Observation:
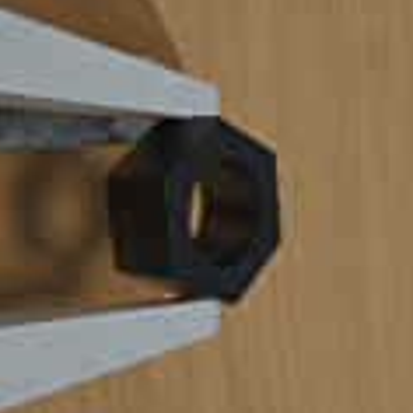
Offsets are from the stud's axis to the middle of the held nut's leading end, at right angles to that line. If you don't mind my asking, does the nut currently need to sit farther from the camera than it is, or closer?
farther
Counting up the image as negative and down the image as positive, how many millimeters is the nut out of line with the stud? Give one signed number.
+13.6 mm
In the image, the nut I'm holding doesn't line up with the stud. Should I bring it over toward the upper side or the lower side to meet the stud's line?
upper
